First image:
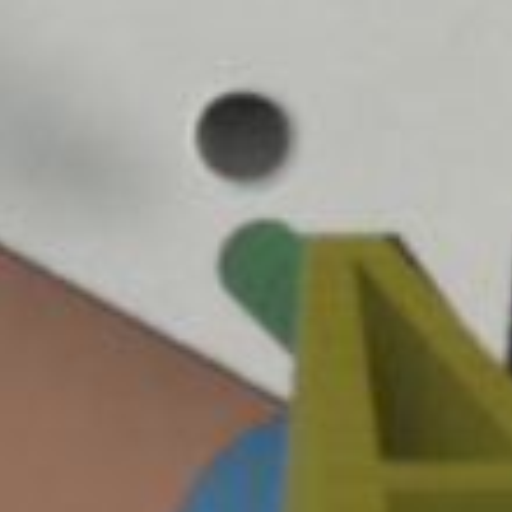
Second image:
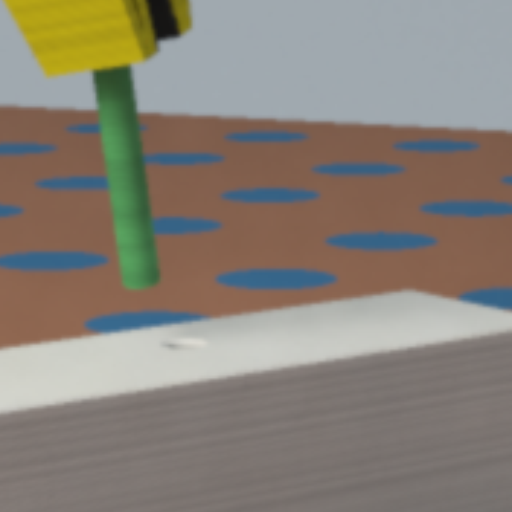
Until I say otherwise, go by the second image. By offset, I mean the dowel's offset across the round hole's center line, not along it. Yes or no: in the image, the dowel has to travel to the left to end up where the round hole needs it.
No
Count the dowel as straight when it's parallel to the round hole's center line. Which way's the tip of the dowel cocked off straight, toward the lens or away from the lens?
Away
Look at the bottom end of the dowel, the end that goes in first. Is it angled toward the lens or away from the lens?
away
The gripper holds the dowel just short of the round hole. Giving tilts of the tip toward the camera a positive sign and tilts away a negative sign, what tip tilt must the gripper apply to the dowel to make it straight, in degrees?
+12°
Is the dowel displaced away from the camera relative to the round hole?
Yes
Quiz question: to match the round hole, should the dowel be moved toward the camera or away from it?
Toward it
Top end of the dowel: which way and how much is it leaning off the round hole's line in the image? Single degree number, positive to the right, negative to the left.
-7°
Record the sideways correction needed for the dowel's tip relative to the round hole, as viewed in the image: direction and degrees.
Left, 7°
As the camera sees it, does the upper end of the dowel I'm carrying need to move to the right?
Yes
